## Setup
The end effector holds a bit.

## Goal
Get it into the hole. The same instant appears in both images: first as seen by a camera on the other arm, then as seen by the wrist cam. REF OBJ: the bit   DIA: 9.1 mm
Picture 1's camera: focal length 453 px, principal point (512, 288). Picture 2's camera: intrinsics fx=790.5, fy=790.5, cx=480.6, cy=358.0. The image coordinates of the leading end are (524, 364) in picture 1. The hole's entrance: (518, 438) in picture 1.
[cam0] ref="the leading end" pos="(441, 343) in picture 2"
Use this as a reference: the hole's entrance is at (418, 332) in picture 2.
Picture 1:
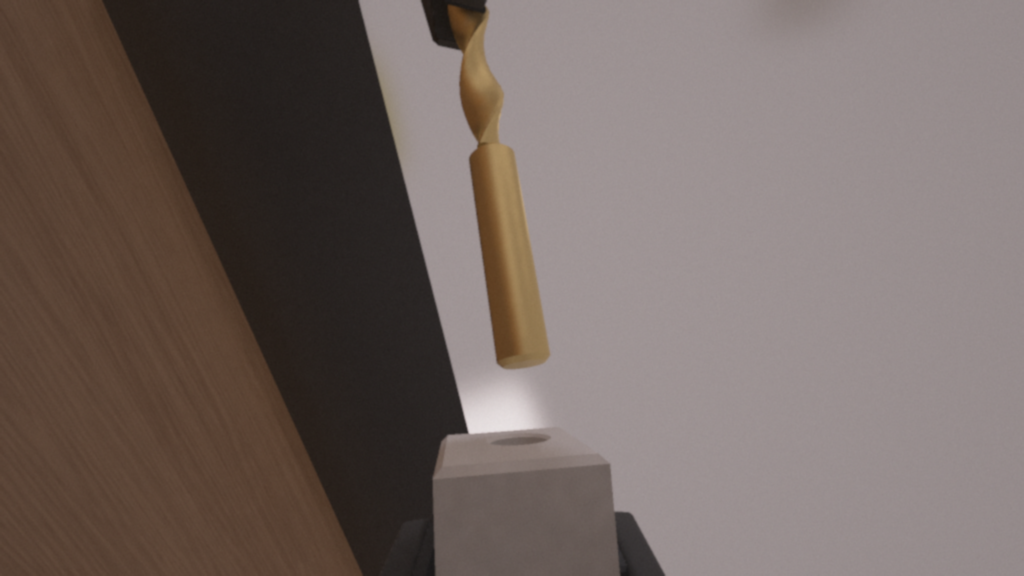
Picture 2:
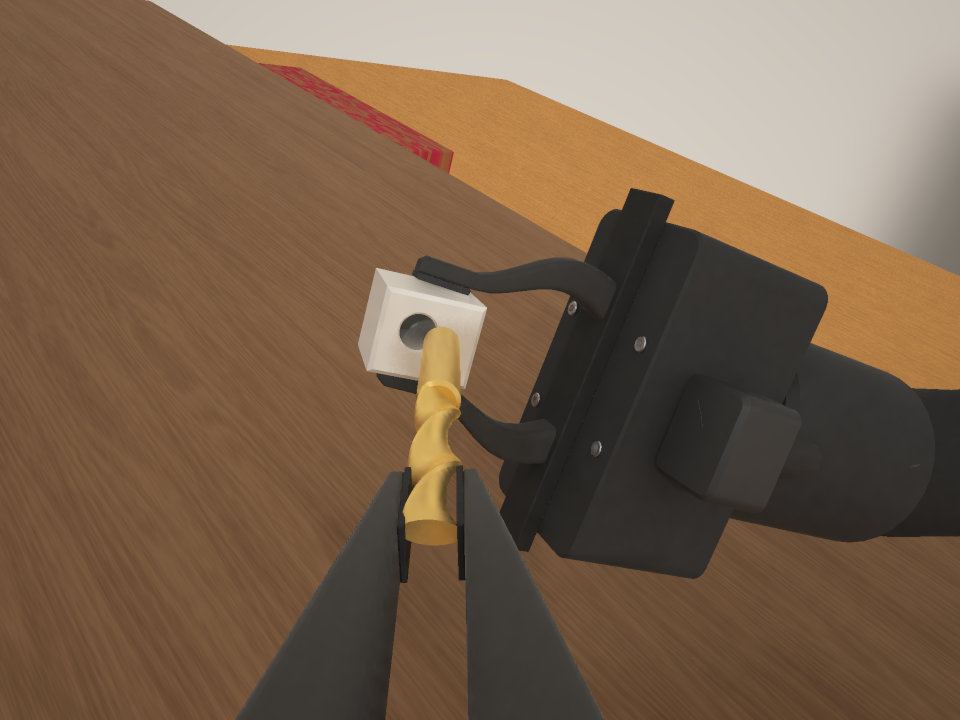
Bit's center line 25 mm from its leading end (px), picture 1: (503, 230)
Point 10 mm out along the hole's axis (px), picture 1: (515, 378)
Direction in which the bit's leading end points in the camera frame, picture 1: [0.15, 0.93, -0.33]
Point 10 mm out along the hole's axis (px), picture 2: (424, 342)
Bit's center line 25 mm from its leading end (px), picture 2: (439, 375)
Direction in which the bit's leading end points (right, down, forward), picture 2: [-0.03, -0.31, 0.95]
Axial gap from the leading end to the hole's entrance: 12.4 mm
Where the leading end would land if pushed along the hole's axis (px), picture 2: (432, 330)
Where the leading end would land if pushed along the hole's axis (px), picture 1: (529, 442)
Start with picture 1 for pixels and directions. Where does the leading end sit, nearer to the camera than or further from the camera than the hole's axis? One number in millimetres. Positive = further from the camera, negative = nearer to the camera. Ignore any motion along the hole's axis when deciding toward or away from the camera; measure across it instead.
-3.6
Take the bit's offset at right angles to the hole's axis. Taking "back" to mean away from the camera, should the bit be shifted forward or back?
back
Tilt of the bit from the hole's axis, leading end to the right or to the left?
Right
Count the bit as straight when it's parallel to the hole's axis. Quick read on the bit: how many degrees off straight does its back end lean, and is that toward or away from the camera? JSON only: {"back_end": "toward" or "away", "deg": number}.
{"back_end": "away", "deg": 10}
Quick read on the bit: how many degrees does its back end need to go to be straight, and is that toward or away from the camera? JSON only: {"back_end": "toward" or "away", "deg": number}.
{"back_end": "toward", "deg": 10}
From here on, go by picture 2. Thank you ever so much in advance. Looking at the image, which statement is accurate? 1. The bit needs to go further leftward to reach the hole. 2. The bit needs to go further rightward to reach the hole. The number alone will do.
1
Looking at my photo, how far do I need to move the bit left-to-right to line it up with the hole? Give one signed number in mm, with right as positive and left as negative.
-3.9 mm
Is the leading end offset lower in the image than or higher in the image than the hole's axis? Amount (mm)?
0.2 mm higher
